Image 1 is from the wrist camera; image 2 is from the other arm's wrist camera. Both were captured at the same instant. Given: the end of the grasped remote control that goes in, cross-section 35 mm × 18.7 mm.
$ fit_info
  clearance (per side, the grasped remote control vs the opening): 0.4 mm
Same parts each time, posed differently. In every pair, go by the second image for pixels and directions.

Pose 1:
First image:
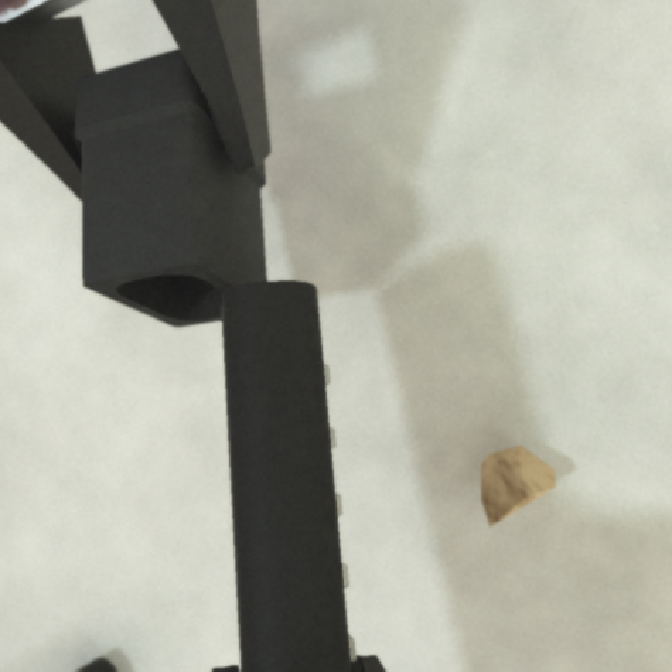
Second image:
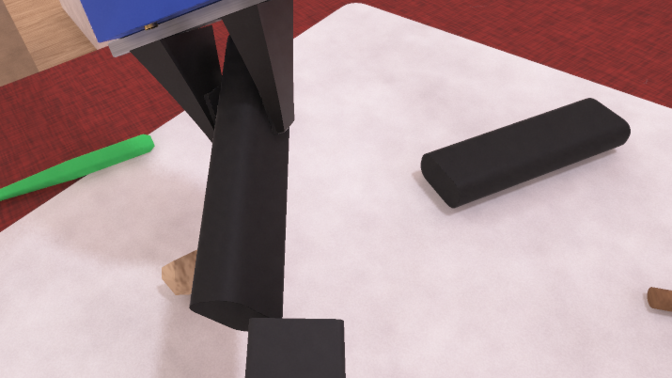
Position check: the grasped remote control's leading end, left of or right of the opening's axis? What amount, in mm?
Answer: left, 19.7 mm
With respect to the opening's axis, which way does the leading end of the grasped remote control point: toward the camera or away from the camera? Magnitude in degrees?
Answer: 0°
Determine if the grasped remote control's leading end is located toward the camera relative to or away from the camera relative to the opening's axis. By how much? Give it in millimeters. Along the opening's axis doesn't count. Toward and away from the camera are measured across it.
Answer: away, 0.8 mm
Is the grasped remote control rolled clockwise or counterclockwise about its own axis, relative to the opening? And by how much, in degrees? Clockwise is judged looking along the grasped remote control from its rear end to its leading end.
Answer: clockwise, 24°
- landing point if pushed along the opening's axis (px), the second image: [236, 334]
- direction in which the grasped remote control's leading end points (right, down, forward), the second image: [-0.04, 0.85, -0.53]
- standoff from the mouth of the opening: 5.1 mm

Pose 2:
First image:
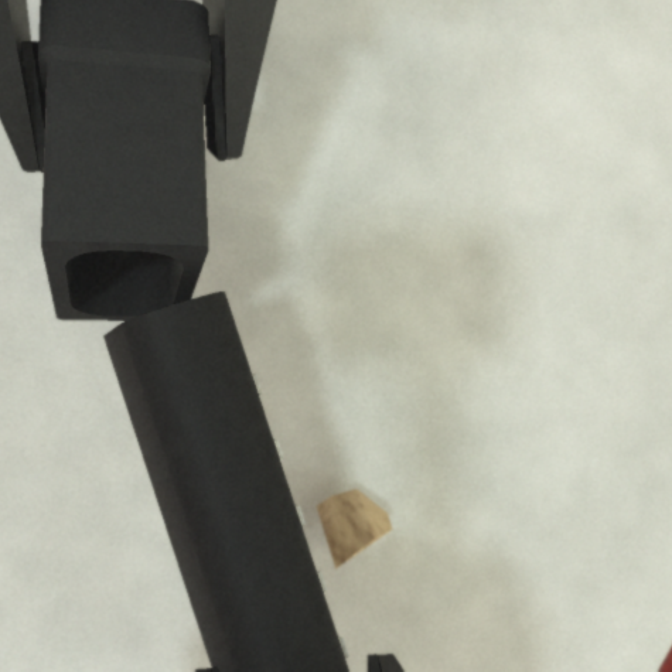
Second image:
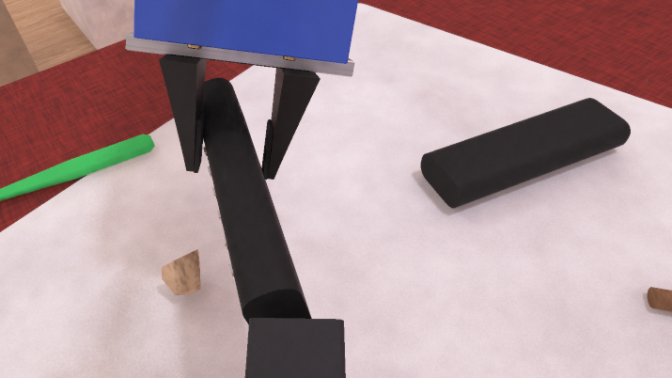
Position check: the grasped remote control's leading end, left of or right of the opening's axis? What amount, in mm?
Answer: left, 6.5 mm
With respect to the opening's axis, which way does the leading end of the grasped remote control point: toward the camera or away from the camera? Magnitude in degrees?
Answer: toward, 14°
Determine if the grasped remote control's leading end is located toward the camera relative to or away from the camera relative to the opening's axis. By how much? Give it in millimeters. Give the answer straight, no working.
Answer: away, 0.7 mm
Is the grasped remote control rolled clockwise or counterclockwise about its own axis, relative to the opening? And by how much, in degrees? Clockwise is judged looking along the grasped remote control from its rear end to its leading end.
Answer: clockwise, 6°
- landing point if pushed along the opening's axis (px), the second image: [279, 337]
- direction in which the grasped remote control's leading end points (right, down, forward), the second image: [0.24, 0.68, -0.70]
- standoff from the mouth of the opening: 5.1 mm

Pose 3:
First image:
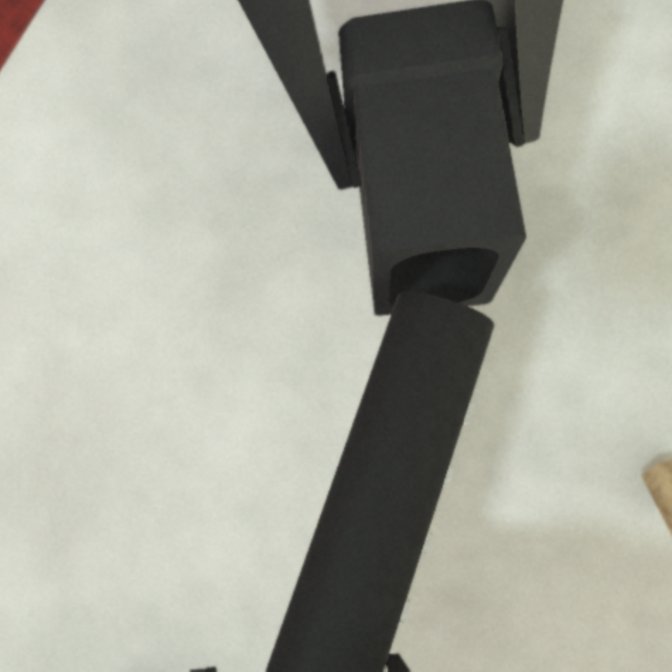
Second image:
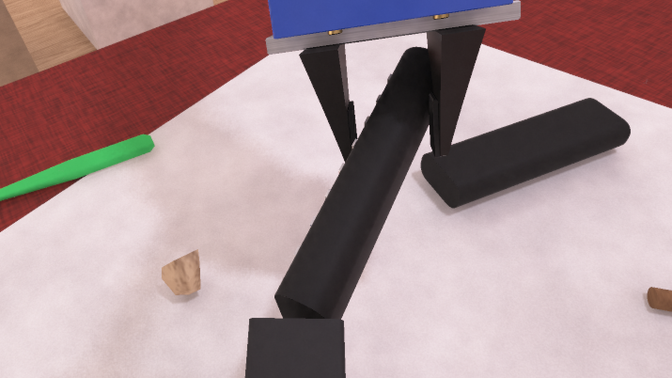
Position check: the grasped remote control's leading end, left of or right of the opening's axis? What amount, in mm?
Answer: right, 0.9 mm
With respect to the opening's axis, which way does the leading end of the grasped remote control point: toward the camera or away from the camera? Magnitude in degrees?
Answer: away, 1°
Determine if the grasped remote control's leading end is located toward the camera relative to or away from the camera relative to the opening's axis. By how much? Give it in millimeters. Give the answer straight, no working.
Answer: away, 5.9 mm
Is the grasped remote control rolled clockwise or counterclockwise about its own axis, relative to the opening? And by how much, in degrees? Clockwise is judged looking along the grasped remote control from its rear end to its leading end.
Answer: clockwise, 2°
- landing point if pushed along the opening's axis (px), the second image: [303, 341]
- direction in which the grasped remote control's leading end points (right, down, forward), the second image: [-0.47, 0.77, -0.44]
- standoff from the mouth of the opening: 6.9 mm

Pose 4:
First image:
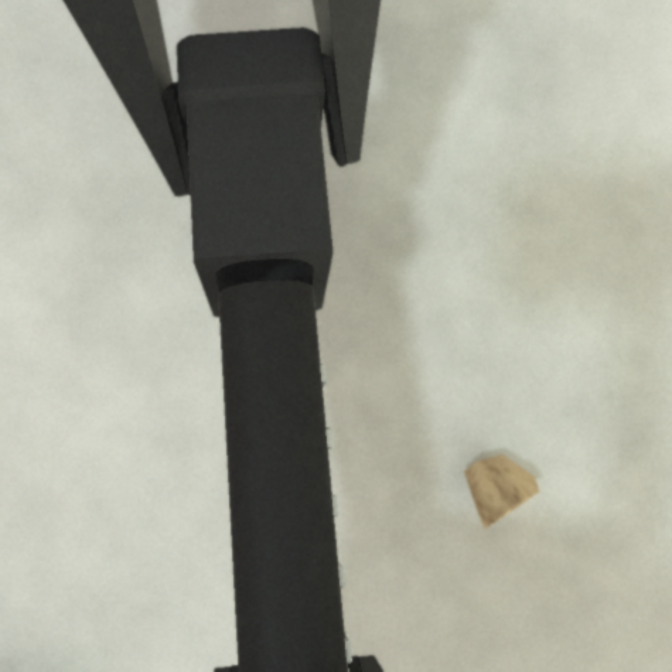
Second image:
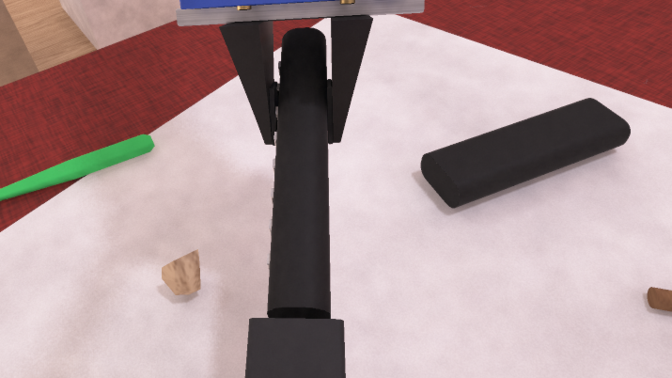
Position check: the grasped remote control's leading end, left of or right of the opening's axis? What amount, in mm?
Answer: 0.0 mm
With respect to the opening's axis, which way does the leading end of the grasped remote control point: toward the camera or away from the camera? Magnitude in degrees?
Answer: 0°
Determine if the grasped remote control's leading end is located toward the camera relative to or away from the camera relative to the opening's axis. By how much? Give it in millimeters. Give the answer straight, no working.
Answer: 0.0 mm
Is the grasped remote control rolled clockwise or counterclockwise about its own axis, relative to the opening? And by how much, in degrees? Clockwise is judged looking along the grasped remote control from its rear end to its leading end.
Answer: 0°
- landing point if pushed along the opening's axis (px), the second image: [300, 337]
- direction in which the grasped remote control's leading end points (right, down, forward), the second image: [-0.04, 0.85, -0.53]
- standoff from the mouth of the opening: 4.1 mm

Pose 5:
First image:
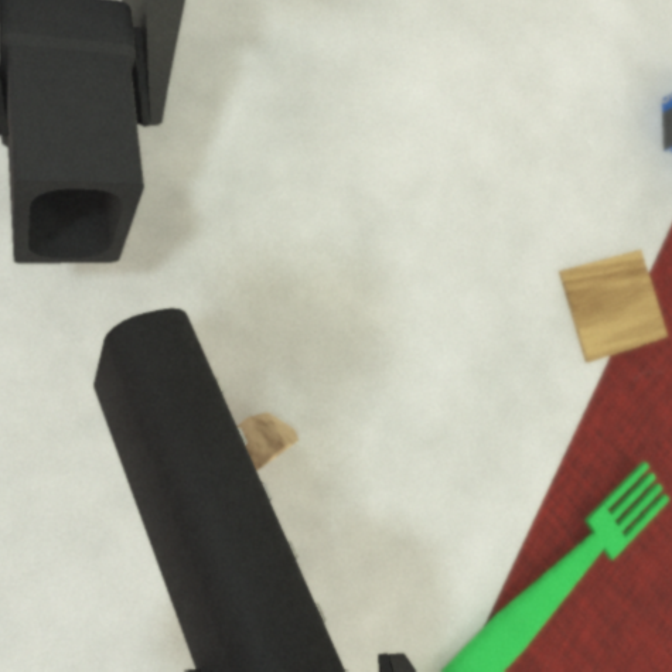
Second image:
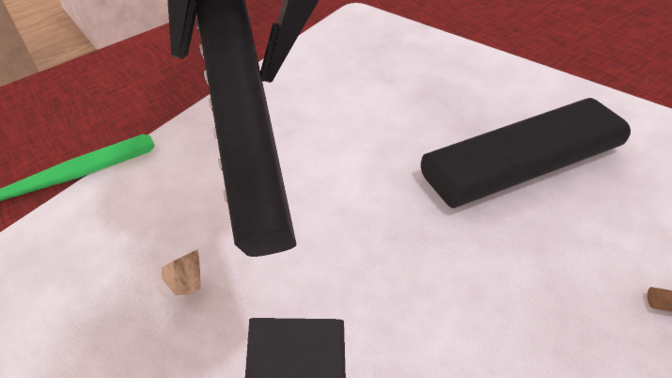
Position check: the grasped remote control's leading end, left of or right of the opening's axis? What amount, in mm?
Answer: left, 11.8 mm
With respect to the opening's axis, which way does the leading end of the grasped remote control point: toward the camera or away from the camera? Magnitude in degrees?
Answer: away, 11°
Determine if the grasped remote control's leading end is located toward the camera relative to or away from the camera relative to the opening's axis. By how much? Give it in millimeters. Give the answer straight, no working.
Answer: away, 1.3 mm
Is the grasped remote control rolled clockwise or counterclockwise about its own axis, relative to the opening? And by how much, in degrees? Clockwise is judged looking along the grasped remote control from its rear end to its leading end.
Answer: clockwise, 3°
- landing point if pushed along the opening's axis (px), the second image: [262, 336]
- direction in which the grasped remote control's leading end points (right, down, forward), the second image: [0.19, 0.92, -0.35]
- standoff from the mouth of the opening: 30.8 mm

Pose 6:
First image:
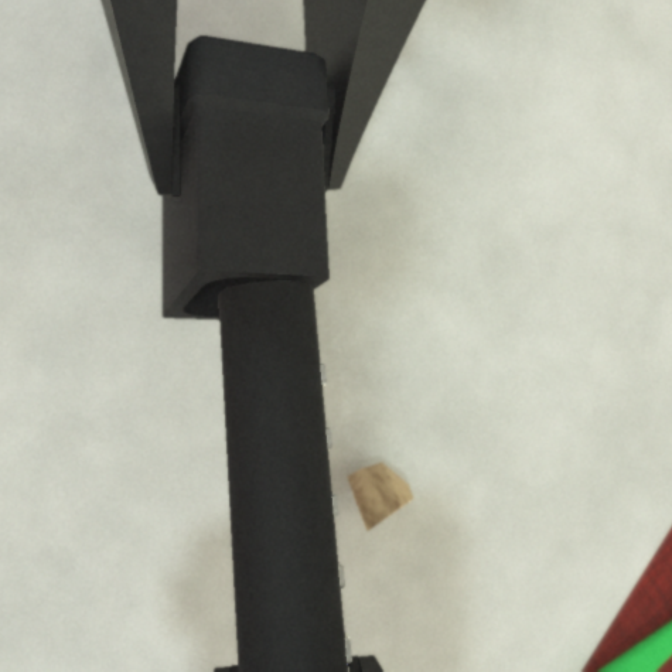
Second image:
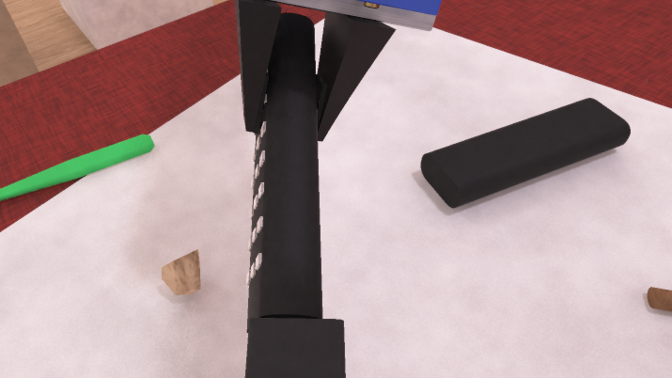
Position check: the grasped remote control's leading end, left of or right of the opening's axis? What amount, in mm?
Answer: left, 5.6 mm
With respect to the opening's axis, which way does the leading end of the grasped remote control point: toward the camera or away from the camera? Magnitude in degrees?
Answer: away, 3°
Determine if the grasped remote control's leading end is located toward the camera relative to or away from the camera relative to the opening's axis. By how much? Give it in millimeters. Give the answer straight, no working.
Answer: toward, 3.1 mm
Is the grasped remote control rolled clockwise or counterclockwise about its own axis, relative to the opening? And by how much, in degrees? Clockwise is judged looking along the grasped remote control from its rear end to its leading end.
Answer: counterclockwise, 18°
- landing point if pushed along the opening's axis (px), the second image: [282, 334]
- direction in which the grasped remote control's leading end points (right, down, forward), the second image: [-0.02, 0.88, -0.48]
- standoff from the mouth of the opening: 2.1 mm
